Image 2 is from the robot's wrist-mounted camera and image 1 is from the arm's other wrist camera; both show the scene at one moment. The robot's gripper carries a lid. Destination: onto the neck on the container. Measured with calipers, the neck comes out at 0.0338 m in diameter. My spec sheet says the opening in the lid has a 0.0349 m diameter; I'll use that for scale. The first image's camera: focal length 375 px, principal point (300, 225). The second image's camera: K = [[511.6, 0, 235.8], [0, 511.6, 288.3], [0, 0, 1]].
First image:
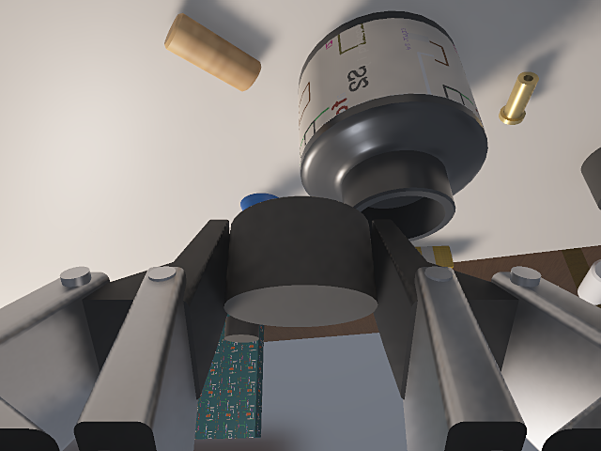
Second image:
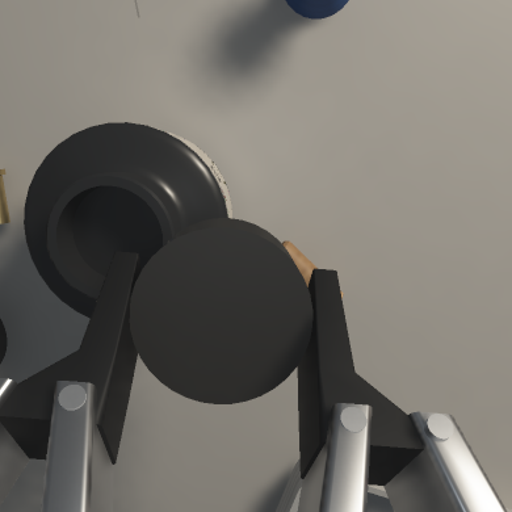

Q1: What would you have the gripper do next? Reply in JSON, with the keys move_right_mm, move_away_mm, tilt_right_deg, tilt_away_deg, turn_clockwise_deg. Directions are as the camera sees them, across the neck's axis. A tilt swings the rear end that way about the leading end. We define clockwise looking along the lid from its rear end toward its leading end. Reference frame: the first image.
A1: {"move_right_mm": 28.8, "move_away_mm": 14.5, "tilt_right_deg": 1, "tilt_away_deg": -2, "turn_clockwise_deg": 0}
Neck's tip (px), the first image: (398, 220)
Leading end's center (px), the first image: (299, 232)
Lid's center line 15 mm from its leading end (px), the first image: (300, 283)
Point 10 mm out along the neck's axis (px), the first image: (403, 249)
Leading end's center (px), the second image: (224, 294)
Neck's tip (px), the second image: (109, 240)
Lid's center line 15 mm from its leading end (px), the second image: (222, 310)
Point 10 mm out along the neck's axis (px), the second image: (98, 246)
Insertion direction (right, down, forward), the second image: [0.02, -0.25, 0.97]
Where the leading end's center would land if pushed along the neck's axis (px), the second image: (225, 286)
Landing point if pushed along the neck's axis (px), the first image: (299, 206)
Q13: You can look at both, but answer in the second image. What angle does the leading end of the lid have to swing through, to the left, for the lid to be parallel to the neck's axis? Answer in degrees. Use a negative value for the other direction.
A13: -0.5
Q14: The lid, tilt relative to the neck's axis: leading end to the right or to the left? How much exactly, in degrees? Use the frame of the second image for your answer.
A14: Left, 0.5°
